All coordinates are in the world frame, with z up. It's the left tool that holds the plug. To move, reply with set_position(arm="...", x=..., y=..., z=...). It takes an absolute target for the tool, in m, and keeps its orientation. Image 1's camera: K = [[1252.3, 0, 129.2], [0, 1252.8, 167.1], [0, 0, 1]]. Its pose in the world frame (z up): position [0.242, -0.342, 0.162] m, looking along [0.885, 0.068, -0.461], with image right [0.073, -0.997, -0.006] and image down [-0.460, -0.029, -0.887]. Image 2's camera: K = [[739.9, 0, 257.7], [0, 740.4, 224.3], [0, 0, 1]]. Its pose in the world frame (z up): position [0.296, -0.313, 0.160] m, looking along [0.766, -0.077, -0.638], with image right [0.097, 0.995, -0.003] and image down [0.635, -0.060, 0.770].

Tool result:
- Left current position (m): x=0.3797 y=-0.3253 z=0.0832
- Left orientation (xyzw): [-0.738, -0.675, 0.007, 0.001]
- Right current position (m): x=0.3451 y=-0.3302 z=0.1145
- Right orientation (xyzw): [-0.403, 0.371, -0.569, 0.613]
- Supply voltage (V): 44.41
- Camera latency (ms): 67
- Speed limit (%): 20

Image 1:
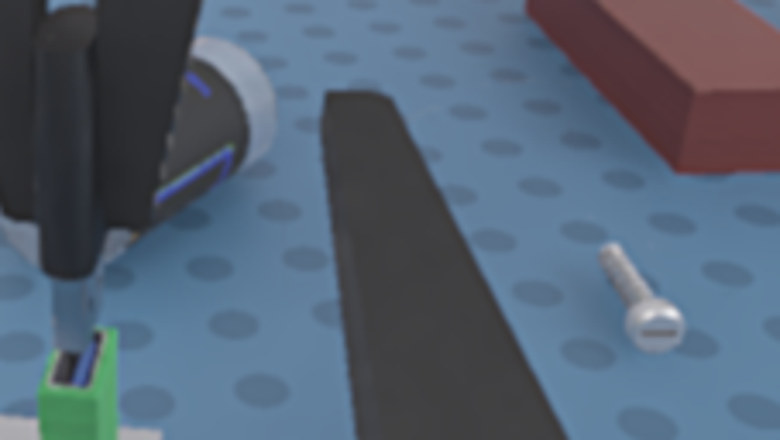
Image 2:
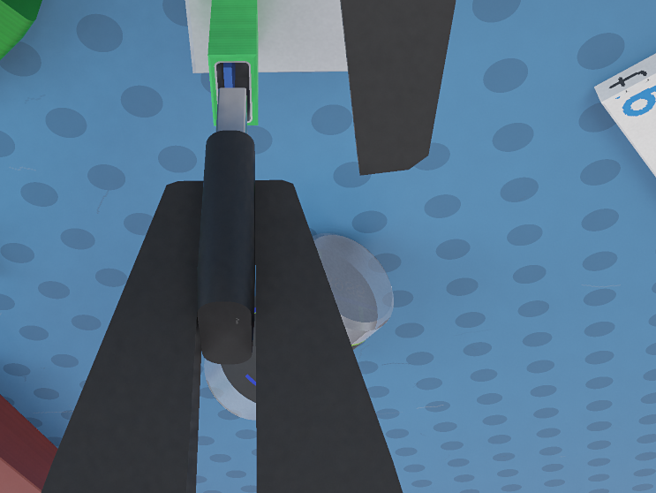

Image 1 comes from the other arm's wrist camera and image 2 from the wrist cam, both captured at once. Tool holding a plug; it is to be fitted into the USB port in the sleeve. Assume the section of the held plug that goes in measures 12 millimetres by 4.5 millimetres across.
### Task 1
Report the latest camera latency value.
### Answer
67 ms

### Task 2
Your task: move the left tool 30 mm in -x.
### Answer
set_position(arm="left", x=0.3497, y=-0.3253, z=0.0832)
